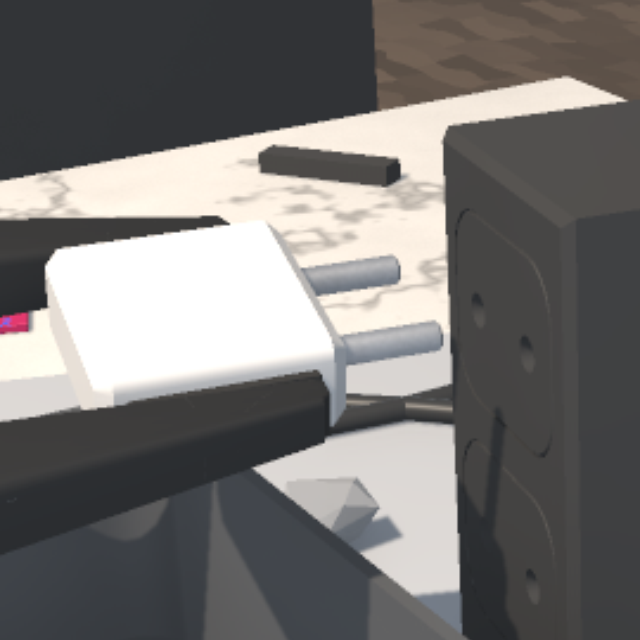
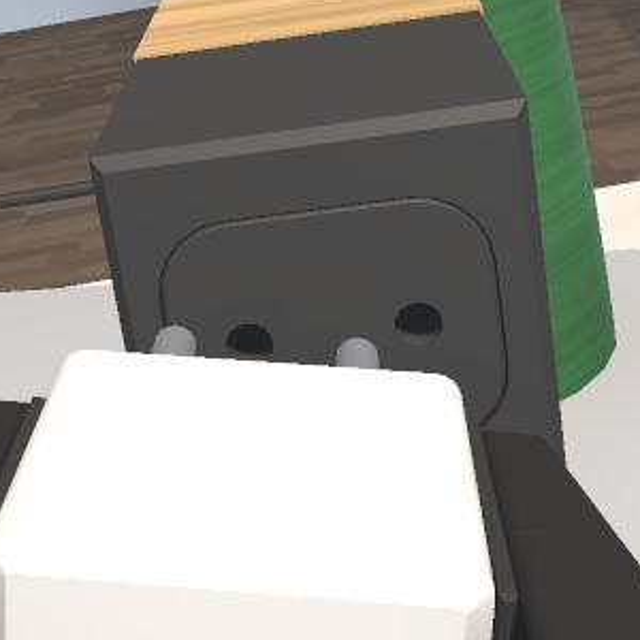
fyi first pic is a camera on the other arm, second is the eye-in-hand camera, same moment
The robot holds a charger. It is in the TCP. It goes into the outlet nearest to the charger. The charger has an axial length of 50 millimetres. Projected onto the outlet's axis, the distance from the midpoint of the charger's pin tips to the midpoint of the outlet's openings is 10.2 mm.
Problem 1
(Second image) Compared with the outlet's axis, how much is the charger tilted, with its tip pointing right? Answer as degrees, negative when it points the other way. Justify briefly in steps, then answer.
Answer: Tip at [266, 348]
30 mm back along its center line: [248, 501]
If it were straight, that would be at [255, 500]
The difference has a component of 6.6 px left
At about 11.8 px/mm, that's 6.6 / 11.8 = 0.6 mm
Its tail end leans asin(0.6 / 30) = 1° that way, so its tip points right
So: 1
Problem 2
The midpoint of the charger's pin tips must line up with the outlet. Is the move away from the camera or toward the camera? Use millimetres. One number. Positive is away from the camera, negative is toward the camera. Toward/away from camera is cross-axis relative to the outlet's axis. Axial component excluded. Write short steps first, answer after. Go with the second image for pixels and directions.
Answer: The second image: tip at [266, 348], outlet at [333, 335]
The first image: tip at [417, 301], outlet at [502, 331]
Let g be the gap along the axis, d the offset away from the second image's camera, and s the offset to the right in the second image
s ≈ -7.3 mm
In the second image it looks 1.3 mm out along the axis: 0.42 g + 0.91 d + 0.05 s = 1.3
In the first image it looks 11.2 mm out along the axis: 0.94 g + 0.18 d - 0.28 s = 11.2
Solving: g = 10.3 mm, d = -2.9 mm
So: 2.9
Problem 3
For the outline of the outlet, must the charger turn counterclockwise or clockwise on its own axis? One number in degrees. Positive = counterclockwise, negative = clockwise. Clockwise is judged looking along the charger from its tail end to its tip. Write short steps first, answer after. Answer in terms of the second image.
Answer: Across its tip, its midline runs from [156, 341] to [377, 356]
Matched to the outlet, that would run from [157, 361] to [376, 336]
So it's rolled about 11° clockwise
So: 11
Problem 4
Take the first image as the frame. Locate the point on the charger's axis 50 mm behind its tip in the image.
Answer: [71, 355]
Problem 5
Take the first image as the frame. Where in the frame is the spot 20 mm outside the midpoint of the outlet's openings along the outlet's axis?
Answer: [369, 354]
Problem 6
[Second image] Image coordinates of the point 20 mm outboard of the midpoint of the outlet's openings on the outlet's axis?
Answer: [336, 420]
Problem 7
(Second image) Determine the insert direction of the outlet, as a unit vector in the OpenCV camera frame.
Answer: [0.06, -0.28, 0.96]
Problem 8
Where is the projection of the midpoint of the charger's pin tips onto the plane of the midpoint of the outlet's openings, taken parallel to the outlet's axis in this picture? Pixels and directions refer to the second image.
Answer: [269, 309]
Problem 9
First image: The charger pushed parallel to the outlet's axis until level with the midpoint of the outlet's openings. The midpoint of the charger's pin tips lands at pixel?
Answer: [484, 290]
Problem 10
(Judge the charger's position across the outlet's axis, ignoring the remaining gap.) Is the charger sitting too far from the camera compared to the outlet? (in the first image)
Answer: Yes
